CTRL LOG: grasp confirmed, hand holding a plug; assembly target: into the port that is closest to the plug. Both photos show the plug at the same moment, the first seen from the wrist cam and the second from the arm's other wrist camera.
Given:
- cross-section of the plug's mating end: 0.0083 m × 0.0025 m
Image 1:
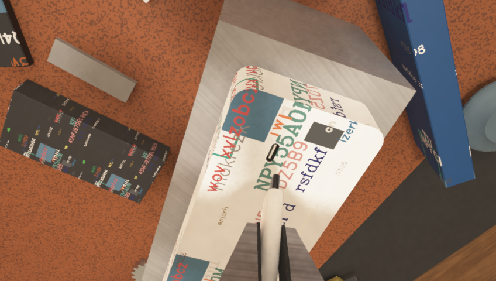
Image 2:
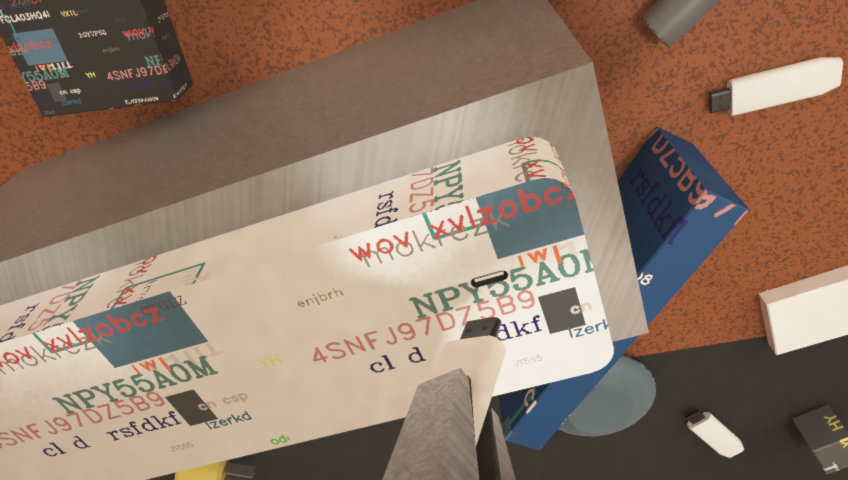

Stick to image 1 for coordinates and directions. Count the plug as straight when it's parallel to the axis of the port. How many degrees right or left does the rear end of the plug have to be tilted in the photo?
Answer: 9° right.
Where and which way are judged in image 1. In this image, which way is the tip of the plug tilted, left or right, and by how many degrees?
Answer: Right, 9 degrees
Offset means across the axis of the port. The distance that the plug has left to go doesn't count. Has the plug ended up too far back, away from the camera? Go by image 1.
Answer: Yes
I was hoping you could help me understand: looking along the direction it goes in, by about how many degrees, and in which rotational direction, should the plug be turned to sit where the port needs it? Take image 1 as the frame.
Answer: 10° clockwise
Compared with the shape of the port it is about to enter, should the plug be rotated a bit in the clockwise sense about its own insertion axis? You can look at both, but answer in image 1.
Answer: Yes
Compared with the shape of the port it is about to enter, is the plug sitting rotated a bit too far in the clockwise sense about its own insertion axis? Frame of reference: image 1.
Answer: No
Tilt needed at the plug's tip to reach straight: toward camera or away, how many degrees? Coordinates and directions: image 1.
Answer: Away, 18°
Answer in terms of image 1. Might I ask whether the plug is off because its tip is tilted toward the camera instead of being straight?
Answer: Yes
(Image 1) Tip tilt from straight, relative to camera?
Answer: 18° toward the camera.
